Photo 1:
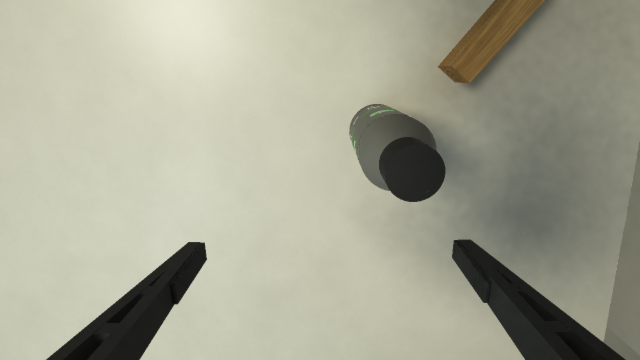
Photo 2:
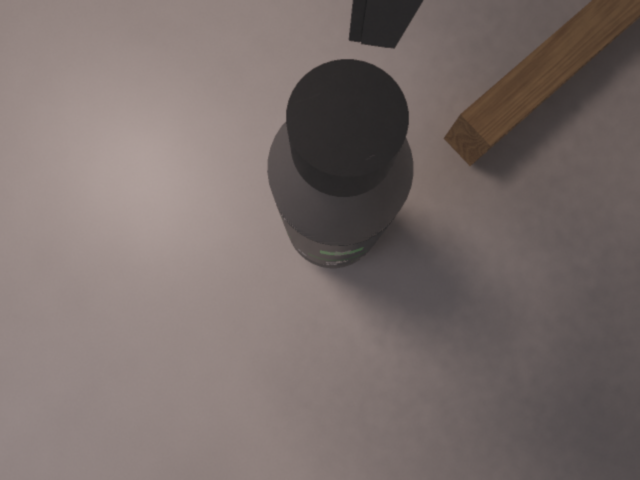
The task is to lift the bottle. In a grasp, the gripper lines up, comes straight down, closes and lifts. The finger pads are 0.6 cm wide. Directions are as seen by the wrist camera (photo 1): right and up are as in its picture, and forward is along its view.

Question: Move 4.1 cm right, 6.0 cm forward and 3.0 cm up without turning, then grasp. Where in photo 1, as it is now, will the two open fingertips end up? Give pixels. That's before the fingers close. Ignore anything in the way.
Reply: (328, 165) and (489, 163)

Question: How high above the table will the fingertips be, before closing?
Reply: 12.1 cm

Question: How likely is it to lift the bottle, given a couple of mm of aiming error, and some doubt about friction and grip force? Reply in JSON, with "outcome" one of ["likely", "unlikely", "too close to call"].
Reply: {"outcome": "likely"}

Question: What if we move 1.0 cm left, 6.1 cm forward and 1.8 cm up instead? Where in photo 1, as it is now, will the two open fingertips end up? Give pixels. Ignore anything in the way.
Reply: (227, 190) and (386, 188)

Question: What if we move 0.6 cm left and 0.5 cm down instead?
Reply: (187, 265) and (433, 263)

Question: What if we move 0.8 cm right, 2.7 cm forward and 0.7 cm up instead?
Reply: (249, 219) and (447, 217)

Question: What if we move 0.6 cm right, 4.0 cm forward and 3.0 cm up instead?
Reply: (248, 165) and (429, 163)

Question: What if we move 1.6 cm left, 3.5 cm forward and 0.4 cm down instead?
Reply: (195, 242) and (382, 240)
